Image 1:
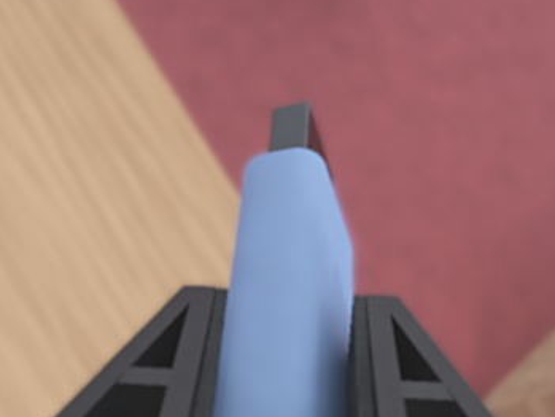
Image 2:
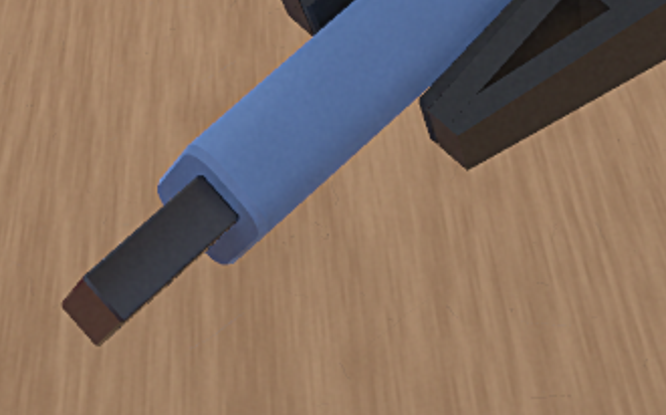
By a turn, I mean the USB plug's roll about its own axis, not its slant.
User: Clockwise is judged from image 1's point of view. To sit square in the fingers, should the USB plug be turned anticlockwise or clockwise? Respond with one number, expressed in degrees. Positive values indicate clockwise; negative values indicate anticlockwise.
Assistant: 18
